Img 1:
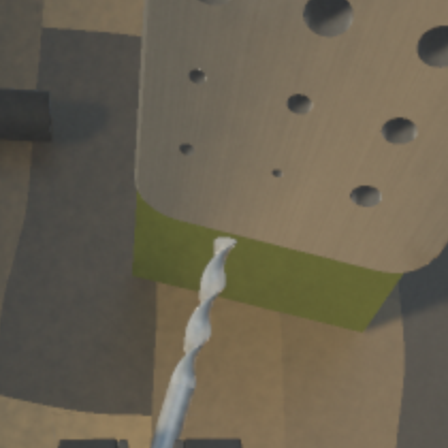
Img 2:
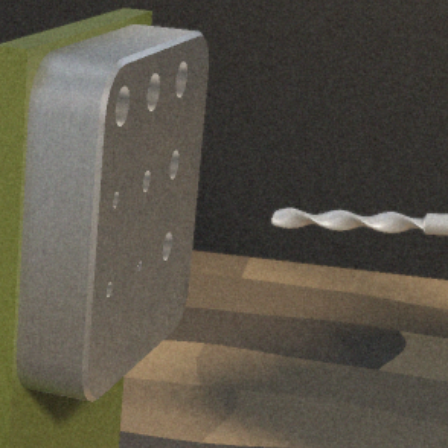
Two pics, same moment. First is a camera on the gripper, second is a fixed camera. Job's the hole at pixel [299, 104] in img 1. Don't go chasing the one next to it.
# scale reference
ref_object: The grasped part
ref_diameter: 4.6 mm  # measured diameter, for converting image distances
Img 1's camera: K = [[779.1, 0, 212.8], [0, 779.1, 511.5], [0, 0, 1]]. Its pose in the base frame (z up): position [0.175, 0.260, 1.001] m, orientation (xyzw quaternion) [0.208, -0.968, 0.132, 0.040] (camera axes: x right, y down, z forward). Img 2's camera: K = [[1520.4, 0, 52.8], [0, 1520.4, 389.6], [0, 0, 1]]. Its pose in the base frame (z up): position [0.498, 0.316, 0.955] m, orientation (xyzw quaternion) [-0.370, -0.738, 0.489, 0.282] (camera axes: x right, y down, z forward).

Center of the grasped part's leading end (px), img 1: (225, 241)
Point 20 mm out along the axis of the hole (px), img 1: (283, 186)
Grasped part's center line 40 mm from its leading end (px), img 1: (173, 417)
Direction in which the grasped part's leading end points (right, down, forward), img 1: [0.23, -0.89, 0.38]
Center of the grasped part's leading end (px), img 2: (274, 217)
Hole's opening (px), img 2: (146, 181)
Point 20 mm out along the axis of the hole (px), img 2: (227, 193)
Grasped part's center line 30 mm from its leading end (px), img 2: (406, 223)
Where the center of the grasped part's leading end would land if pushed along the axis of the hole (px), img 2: (133, 196)
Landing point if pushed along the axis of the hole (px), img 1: (256, 99)

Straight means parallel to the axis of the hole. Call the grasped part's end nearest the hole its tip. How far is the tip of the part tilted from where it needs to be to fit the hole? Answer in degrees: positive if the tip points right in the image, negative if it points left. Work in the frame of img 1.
+3°

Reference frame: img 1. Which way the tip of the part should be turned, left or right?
It should be turned to the left.

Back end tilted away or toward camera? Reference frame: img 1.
toward

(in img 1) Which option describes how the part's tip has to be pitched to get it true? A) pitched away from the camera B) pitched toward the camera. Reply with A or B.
B

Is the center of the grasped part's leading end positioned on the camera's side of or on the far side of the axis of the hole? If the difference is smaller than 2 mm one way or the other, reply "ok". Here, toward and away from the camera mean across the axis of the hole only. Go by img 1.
ok

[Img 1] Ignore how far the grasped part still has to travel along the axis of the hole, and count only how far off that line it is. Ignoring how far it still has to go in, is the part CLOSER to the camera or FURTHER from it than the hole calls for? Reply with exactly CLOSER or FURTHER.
FURTHER

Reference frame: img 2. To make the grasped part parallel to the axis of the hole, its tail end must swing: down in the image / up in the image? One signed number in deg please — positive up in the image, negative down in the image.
-6
